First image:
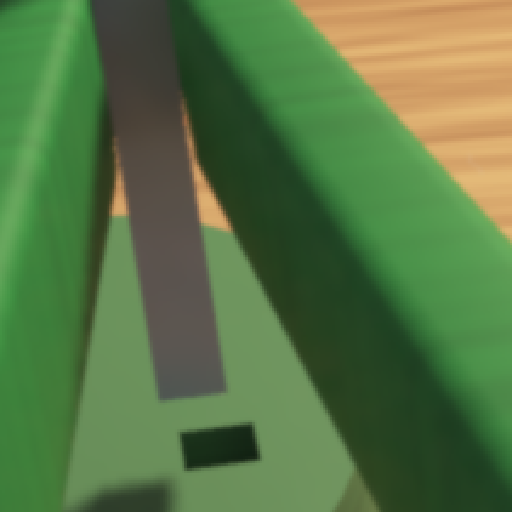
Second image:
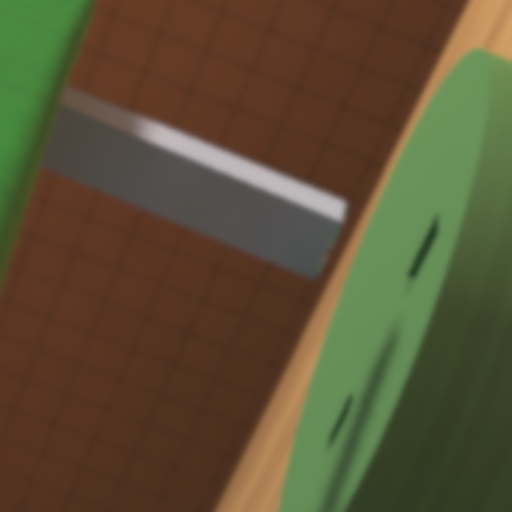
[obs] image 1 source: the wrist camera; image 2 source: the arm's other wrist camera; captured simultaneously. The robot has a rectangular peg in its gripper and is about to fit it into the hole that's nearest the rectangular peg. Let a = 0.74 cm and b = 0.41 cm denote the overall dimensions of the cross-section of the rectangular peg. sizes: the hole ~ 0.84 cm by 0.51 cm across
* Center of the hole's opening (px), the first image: [219, 446]
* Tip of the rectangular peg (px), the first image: [191, 385]
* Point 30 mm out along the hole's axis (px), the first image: [179, 213]
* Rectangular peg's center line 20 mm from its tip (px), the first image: [165, 222]
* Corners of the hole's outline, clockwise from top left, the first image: [178, 432], [253, 422], [261, 460], [184, 471]
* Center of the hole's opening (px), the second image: [421, 255]
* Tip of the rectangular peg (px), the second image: [332, 241]
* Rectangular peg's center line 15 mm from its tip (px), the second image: [196, 185]
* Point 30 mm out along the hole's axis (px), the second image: [148, 149]
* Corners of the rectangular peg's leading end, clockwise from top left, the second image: [348, 203], [344, 222], [316, 280], [320, 260]
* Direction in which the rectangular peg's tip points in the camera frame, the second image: [0.92, 0.39, 0.07]
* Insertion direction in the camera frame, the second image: [0.92, 0.37, 0.10]
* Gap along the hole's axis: 0.0091 m
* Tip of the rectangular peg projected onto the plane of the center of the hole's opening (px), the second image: [414, 273]
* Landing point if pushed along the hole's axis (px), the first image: [203, 454]

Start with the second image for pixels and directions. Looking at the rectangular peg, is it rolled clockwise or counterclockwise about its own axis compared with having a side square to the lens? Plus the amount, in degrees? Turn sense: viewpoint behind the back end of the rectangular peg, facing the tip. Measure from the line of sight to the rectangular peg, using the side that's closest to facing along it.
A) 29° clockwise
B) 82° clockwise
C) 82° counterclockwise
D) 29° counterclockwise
A

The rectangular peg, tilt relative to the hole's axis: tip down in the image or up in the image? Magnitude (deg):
1° down

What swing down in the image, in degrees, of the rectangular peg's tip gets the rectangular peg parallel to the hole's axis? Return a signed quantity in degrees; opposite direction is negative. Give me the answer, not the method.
-1

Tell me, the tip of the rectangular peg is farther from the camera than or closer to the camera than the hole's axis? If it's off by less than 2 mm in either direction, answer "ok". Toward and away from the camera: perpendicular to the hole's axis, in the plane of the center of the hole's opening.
ok

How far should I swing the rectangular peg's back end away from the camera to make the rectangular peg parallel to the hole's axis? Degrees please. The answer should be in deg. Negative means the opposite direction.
-2

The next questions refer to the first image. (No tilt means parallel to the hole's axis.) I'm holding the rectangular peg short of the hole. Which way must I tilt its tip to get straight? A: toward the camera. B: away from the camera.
B

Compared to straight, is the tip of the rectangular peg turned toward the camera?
Yes
